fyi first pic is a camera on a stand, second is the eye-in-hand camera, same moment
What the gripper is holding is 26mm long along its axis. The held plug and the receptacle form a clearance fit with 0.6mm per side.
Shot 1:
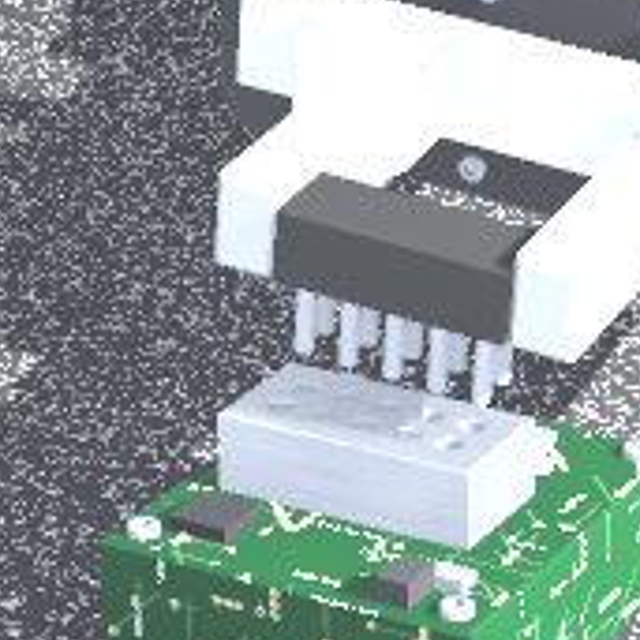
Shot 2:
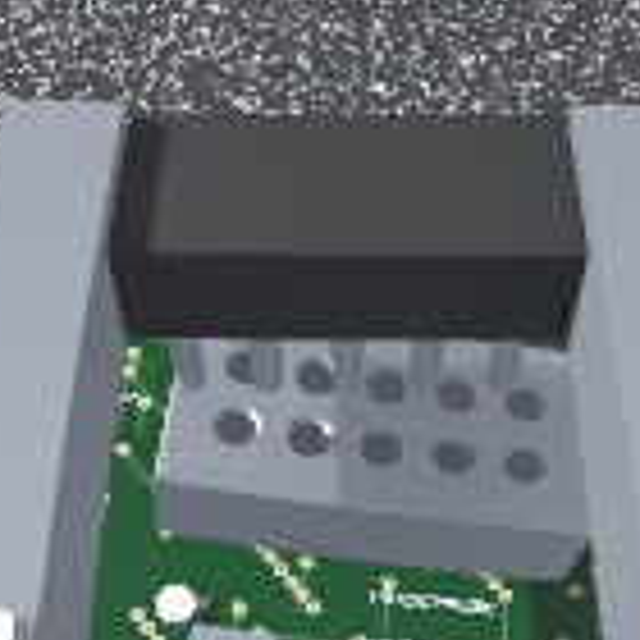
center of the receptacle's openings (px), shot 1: [376, 414]
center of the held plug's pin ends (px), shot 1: [401, 364]
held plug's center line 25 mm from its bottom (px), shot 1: [413, 228]
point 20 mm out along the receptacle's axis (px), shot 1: [374, 304]
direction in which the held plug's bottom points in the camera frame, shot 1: [-0.08, 0.84, 0.54]
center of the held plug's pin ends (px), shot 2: [346, 349]
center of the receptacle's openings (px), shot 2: [385, 415]
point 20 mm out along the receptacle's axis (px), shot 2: [412, 315]
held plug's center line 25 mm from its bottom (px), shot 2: [347, 188]
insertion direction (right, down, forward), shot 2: [-0.12, 0.70, 0.71]
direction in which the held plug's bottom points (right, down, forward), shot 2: [-0.01, 0.73, 0.68]
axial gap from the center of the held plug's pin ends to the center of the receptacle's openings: 10.8 mm
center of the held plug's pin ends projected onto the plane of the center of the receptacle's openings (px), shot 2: [336, 400]
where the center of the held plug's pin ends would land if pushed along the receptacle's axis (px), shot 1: [402, 424]
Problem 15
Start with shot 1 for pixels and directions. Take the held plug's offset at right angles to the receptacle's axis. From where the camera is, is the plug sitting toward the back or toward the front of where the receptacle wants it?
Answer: front
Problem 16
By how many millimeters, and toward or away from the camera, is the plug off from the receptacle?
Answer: 3.7 mm toward the camera.
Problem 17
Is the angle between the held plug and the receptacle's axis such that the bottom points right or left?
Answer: left
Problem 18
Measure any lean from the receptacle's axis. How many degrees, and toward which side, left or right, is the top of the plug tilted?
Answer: 5 degrees, right
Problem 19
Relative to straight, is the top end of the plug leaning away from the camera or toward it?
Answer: It leans 5 degrees toward the camera.
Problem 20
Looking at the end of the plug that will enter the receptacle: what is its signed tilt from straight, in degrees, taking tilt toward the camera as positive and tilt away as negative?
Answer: -5°
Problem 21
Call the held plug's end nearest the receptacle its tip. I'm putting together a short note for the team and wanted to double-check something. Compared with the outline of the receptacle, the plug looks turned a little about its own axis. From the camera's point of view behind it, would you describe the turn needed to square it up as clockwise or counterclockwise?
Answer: Clockwise
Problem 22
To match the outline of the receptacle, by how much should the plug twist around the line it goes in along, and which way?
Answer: Clockwise, 5°.
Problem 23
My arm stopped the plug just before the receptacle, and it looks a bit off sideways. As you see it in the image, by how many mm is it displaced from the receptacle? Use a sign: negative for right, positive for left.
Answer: -4.3 mm
